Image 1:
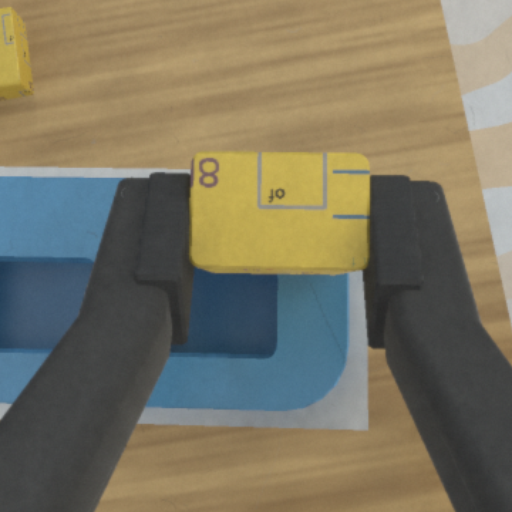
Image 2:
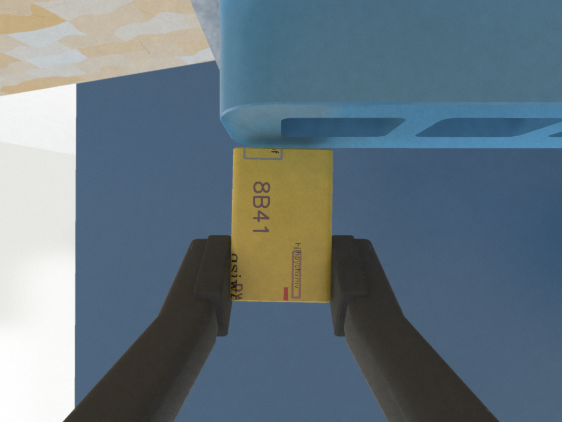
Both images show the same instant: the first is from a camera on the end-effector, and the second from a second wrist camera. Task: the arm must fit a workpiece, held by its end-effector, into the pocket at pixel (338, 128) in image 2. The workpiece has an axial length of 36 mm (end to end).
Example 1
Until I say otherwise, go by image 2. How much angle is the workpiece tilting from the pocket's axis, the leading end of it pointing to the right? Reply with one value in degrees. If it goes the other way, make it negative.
+1

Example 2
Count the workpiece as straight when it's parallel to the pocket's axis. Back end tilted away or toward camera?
toward

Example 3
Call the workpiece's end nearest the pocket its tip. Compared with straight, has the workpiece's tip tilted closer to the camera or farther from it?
Farther from the camera.

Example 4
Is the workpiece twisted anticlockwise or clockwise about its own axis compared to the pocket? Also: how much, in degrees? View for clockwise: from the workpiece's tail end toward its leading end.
0°

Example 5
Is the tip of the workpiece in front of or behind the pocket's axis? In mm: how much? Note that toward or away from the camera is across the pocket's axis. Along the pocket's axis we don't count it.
Behind, 13 mm

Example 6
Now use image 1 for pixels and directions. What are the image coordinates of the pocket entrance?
(205, 308)

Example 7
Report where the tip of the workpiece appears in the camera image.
(275, 227)

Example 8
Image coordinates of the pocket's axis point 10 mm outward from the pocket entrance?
(200, 307)

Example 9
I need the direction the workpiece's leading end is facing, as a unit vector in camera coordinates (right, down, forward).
[0.03, 0.15, 0.99]

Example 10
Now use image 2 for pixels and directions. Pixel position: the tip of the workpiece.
(283, 154)

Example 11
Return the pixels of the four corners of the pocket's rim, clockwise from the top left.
(281, 117), (409, 117), (383, 136), (280, 136)

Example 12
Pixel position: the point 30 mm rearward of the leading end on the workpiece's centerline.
(280, 273)

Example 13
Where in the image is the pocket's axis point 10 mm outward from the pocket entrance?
(338, 174)

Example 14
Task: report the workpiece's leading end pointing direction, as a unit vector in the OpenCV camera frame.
[0.02, -1.00, 0.04]

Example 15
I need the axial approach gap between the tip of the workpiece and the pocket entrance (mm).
3 mm

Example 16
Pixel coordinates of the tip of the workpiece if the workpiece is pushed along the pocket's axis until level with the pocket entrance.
(283, 141)

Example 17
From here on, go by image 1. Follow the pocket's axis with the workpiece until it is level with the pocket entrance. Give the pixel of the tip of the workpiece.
(275, 229)

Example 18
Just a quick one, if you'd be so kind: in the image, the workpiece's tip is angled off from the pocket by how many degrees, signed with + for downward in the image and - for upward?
-2°

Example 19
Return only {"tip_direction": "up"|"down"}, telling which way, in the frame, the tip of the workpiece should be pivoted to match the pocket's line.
{"tip_direction": "down"}
